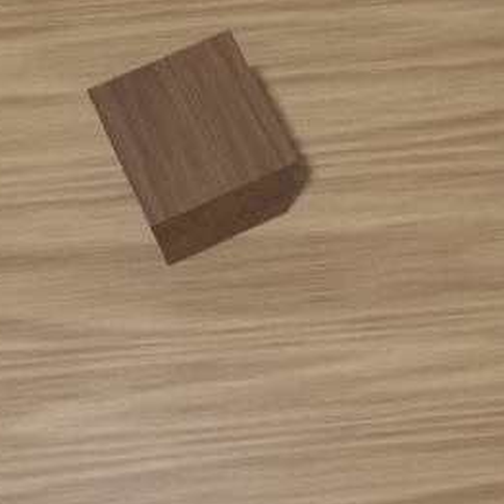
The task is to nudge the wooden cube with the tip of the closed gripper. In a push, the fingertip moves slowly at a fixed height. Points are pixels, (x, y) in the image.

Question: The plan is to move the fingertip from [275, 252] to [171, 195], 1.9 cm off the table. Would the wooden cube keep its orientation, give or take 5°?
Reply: No.
